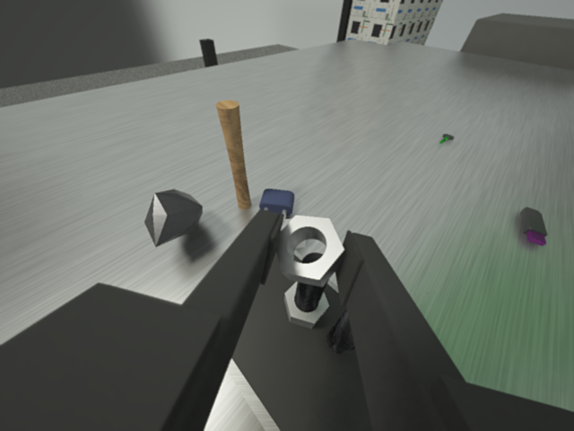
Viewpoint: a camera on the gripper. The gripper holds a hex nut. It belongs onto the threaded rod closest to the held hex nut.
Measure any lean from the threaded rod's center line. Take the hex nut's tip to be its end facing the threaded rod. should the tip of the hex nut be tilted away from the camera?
no
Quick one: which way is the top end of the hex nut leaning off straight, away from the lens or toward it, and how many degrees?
Toward the lens, 15°
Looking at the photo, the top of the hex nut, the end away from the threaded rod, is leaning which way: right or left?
left
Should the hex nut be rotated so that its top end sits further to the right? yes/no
yes
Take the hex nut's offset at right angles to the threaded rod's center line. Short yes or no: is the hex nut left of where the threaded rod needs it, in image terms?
Yes
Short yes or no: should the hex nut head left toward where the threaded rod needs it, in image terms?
No
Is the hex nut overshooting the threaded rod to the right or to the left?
left
